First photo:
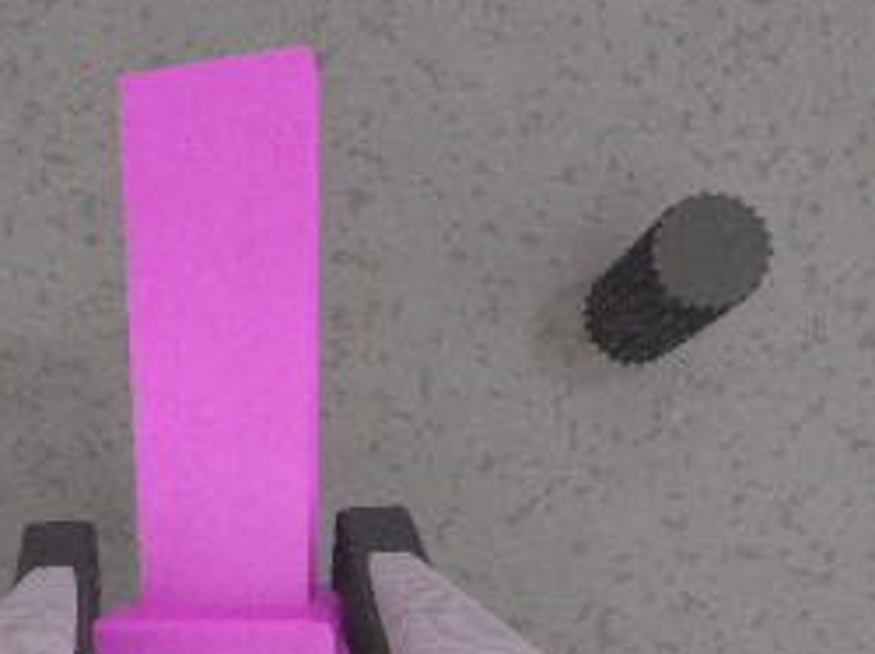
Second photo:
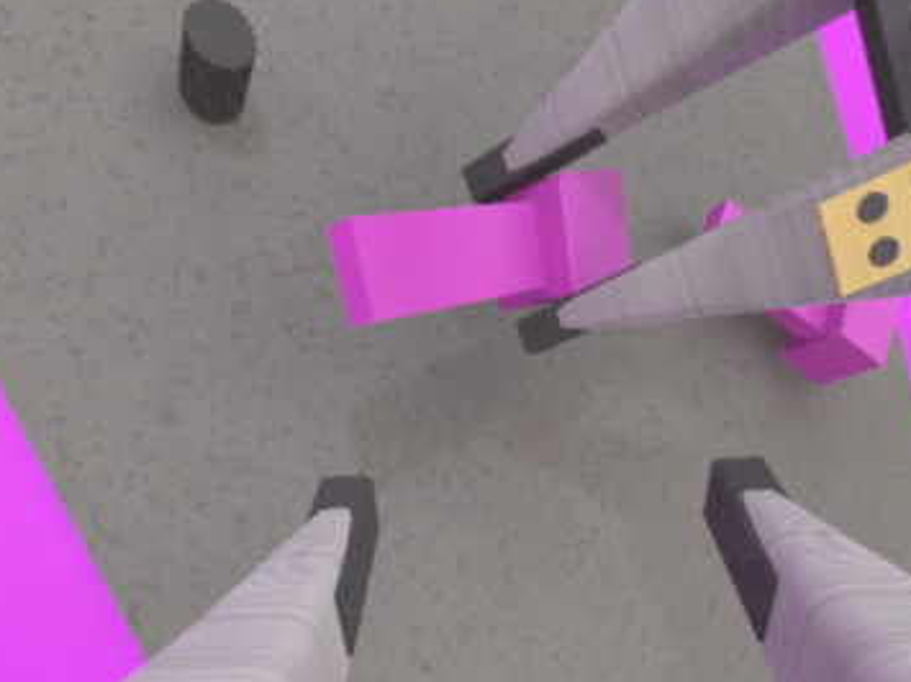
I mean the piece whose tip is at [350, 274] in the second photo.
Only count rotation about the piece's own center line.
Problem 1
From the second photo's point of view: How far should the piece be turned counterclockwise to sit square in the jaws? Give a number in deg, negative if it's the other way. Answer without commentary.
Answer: 15

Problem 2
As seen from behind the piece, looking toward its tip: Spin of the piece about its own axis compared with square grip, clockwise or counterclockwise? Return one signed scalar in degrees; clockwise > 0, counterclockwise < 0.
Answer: -15

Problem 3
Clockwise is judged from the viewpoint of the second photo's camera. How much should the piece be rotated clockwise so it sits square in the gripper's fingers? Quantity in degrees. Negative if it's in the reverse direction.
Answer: -15

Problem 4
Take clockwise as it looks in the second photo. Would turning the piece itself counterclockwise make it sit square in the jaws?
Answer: yes
